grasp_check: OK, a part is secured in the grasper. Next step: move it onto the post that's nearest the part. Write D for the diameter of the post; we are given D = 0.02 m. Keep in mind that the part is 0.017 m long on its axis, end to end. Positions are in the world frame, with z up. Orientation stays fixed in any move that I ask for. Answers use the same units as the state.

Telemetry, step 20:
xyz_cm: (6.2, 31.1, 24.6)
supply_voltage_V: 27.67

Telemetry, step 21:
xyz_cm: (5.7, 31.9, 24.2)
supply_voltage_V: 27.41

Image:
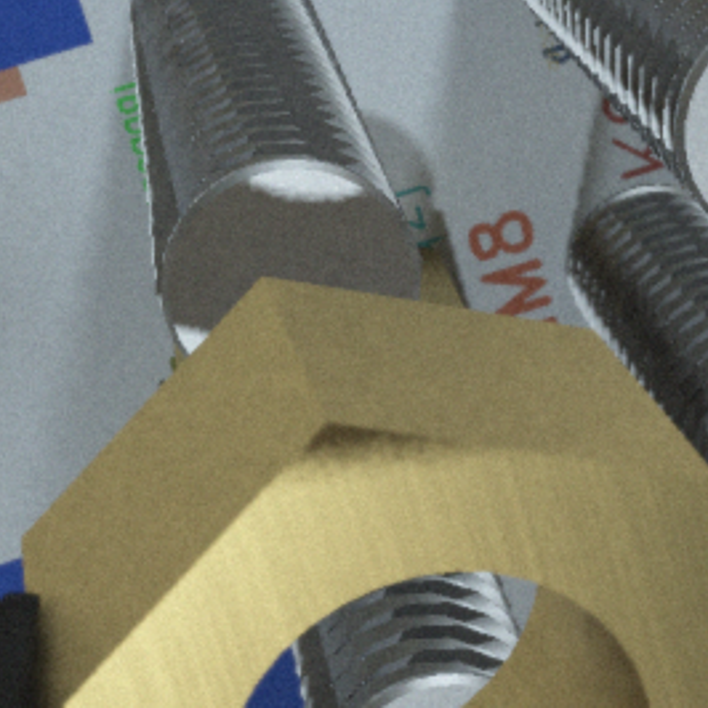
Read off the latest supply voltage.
27.41 V
